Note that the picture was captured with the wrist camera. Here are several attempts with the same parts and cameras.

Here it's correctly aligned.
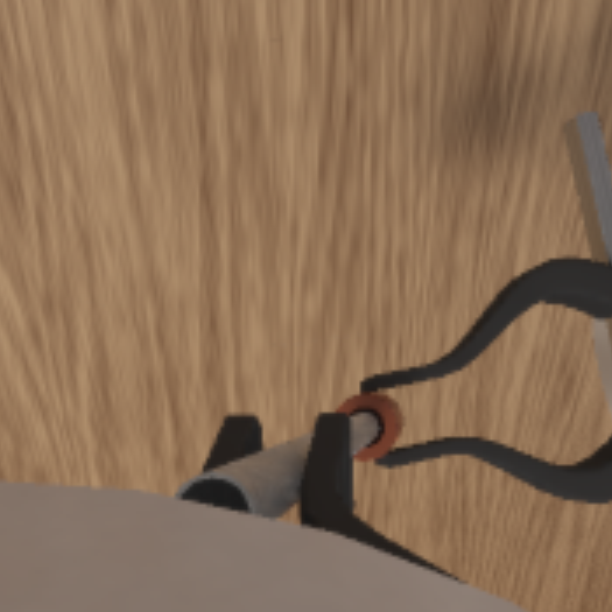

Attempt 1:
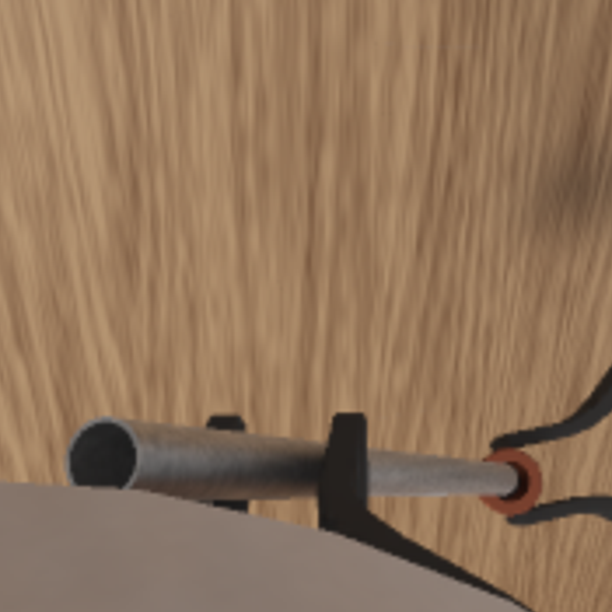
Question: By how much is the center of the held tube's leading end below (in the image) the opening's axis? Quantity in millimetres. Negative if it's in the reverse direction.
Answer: -1
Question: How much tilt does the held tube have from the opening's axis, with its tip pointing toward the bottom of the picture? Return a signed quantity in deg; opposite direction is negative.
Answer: 0
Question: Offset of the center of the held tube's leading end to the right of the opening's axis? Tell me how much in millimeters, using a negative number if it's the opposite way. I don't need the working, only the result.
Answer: -2
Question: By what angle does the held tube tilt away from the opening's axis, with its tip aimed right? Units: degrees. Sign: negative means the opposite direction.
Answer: 14
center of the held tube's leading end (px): [502, 478]
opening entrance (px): [510, 481]

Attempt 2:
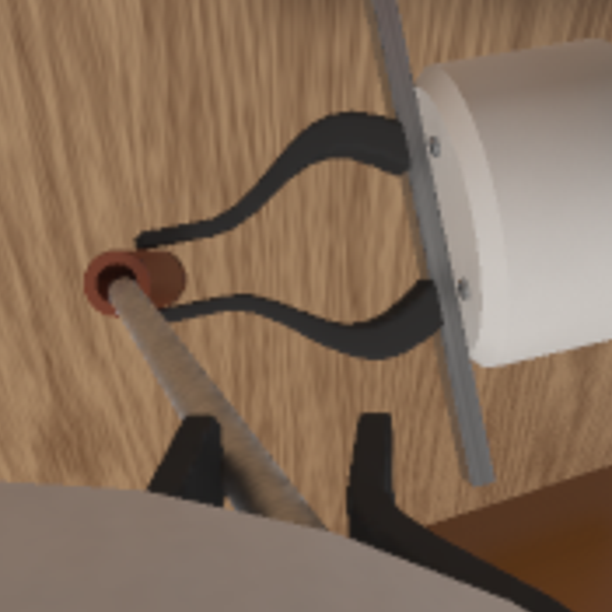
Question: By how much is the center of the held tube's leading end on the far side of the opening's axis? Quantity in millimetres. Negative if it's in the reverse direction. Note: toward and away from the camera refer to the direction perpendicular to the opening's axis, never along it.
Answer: -3
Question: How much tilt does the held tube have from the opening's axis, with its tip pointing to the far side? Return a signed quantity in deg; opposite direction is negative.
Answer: 21
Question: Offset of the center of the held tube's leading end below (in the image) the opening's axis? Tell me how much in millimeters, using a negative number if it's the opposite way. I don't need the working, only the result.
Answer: 2
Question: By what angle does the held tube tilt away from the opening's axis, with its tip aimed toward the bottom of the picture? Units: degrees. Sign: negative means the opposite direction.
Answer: -11
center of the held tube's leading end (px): [124, 293]
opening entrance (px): [116, 283]

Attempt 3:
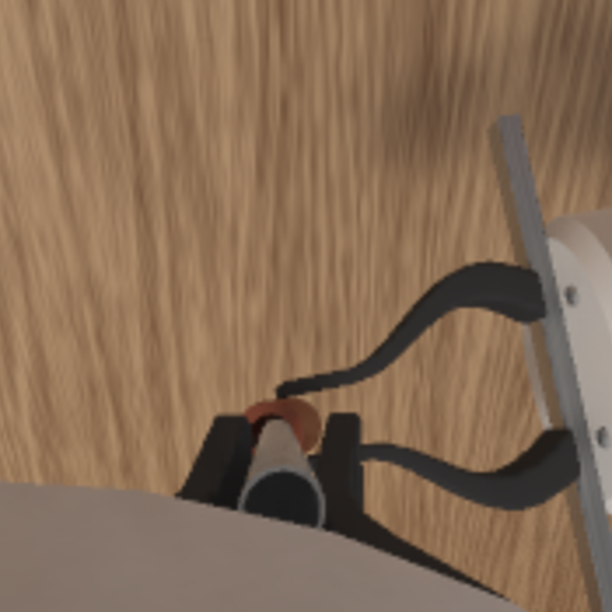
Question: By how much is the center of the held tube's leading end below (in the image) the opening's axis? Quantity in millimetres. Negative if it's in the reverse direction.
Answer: 0
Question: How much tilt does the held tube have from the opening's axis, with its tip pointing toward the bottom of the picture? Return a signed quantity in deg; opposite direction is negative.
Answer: 1
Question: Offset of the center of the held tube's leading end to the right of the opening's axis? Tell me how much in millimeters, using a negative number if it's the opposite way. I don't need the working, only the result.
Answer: 2
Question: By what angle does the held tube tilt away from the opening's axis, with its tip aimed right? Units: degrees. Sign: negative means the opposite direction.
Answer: -9
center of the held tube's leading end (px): [277, 434]
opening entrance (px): [269, 434]

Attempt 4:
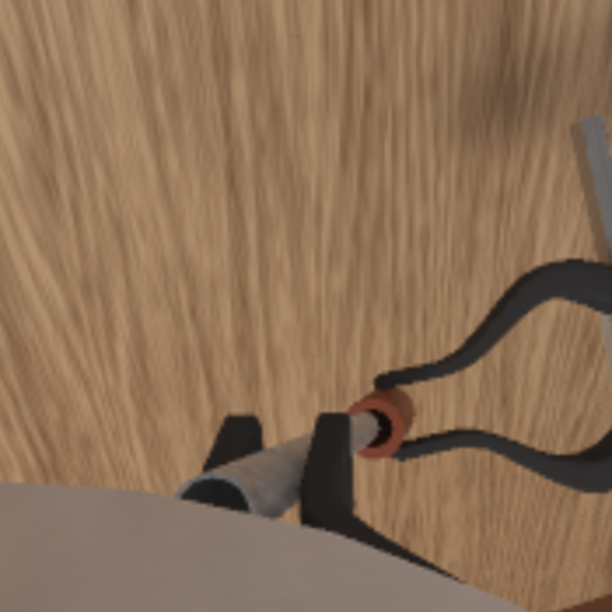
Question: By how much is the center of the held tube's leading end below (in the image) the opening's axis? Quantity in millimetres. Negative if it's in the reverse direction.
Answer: -2
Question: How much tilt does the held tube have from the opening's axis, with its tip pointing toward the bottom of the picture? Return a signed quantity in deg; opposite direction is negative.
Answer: 4
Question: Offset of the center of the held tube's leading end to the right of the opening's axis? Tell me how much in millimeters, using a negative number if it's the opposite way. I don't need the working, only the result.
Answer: 0
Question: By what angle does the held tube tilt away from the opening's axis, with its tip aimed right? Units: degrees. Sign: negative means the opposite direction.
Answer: -3
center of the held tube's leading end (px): [363, 427]
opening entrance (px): [373, 428]

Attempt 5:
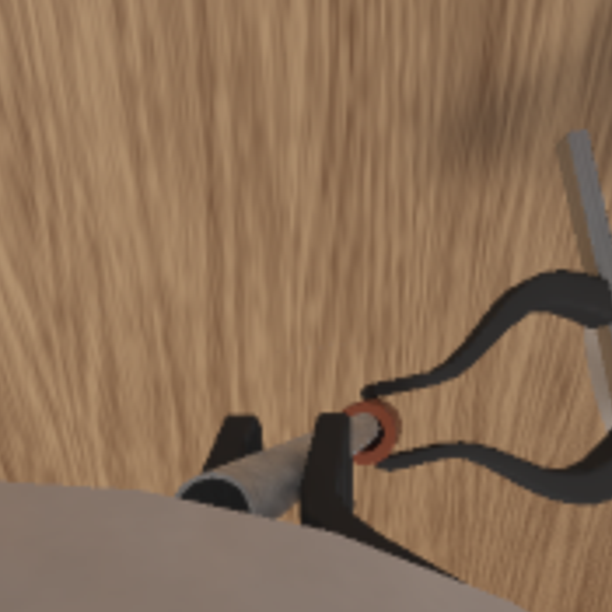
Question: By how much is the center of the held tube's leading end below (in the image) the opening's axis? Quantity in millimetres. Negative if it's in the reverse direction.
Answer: -2
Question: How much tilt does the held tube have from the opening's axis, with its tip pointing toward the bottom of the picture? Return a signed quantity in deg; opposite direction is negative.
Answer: 0
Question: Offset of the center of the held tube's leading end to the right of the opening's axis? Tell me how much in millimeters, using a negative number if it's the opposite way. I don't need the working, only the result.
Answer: 1
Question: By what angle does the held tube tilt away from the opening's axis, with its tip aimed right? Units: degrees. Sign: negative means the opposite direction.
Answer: 0
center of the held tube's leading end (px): [363, 427]
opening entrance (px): [364, 433]

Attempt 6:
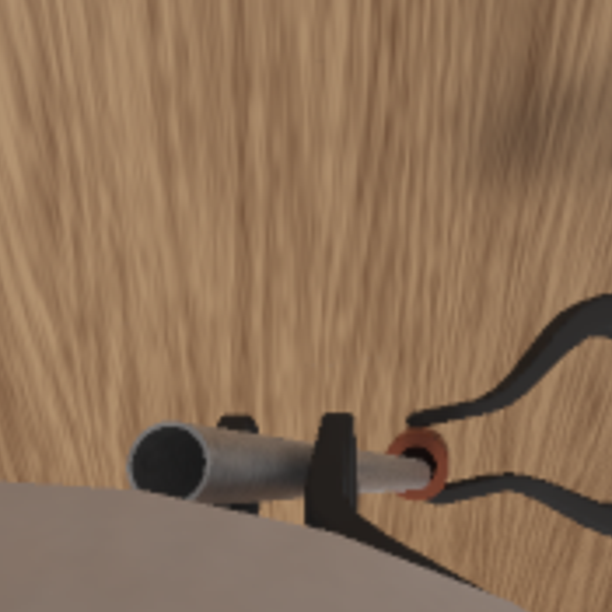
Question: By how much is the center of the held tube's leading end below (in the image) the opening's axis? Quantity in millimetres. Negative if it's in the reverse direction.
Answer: 2
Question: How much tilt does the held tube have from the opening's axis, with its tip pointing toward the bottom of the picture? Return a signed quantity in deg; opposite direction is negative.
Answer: 5
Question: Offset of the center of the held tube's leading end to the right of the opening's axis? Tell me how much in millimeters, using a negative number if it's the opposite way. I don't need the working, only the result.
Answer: 0
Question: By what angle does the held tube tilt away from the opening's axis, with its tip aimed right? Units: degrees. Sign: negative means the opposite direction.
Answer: 5
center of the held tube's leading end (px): [416, 474]
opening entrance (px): [416, 466]

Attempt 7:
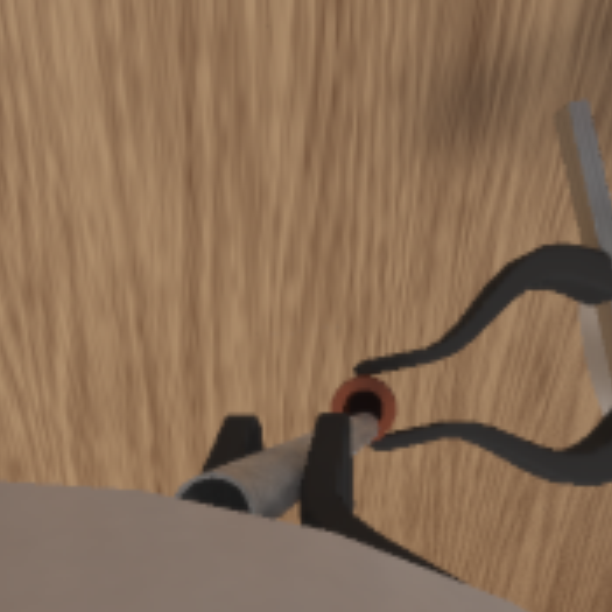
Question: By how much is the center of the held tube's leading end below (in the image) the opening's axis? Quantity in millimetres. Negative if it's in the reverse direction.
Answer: 4
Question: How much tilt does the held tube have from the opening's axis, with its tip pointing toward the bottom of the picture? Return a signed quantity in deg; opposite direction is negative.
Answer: 0
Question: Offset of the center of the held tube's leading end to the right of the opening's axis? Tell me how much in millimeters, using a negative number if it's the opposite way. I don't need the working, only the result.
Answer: 0
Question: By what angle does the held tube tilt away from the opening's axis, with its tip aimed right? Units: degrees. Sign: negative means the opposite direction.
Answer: 2
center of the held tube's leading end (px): [363, 427]
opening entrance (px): [363, 409]
